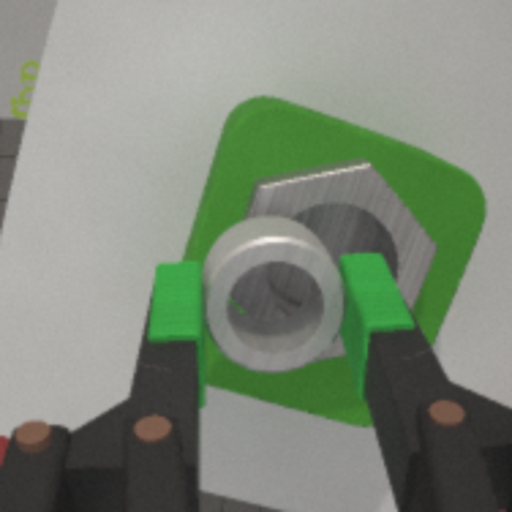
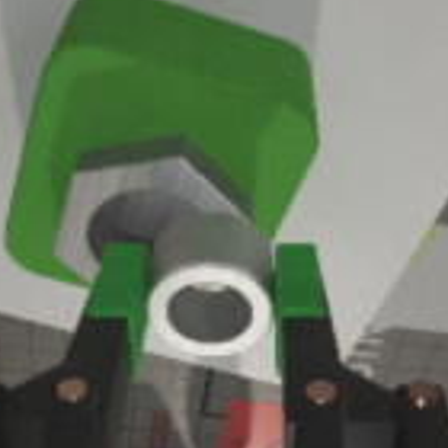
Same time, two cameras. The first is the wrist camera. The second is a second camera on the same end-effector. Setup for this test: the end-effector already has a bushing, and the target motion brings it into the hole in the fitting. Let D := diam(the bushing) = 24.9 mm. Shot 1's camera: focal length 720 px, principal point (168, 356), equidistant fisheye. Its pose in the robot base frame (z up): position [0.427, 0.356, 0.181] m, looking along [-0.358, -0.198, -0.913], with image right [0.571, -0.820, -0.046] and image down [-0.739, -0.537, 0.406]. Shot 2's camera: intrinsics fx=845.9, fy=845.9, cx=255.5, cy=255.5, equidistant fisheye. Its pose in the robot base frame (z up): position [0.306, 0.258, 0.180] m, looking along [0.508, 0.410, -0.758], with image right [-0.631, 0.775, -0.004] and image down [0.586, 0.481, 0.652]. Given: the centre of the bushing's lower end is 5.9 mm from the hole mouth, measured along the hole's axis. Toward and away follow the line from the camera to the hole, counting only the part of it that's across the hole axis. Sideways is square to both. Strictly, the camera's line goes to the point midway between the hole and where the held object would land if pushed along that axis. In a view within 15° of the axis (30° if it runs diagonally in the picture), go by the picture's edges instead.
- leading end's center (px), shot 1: (268, 279)
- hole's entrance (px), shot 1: (333, 269)
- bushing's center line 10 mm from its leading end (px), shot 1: (272, 297)
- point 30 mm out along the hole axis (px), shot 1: (364, 324)
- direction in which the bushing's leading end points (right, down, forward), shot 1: [0.04, -0.41, 0.91]
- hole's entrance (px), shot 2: (149, 240)
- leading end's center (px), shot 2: (213, 260)
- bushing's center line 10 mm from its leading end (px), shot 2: (210, 294)
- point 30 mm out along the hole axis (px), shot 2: (134, 345)
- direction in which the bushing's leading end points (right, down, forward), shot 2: [0.00, -0.65, 0.76]
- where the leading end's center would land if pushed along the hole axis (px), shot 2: (214, 242)
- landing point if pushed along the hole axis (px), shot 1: (265, 270)

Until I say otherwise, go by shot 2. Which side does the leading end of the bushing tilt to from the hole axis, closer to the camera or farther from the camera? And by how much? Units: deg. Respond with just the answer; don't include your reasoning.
0.4 degrees farther

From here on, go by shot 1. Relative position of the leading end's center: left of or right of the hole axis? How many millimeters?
12.5 mm left

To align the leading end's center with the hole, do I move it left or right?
right
